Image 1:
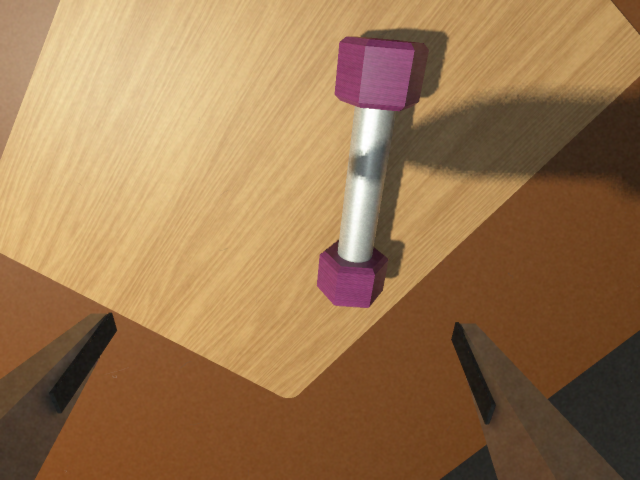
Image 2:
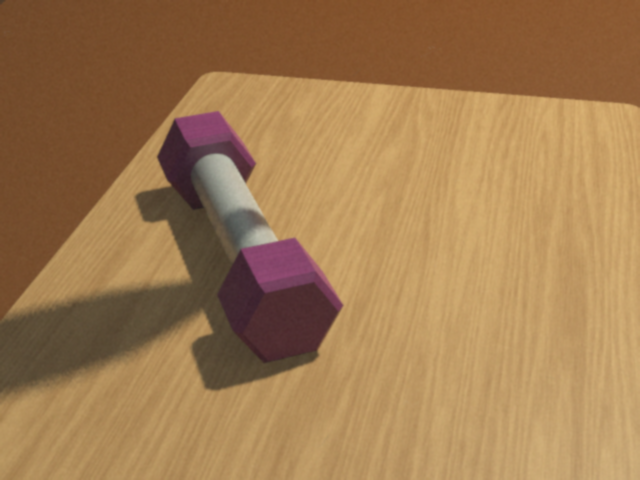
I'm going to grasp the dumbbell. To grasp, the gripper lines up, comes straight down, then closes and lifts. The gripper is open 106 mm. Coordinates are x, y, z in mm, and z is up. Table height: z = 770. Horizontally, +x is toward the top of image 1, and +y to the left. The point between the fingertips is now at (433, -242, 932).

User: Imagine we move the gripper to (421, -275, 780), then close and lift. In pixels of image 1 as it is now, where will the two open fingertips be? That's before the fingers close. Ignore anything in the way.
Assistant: (274, 184) and (434, 189)

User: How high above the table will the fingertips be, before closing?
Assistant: 10 mm

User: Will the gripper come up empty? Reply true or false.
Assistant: false
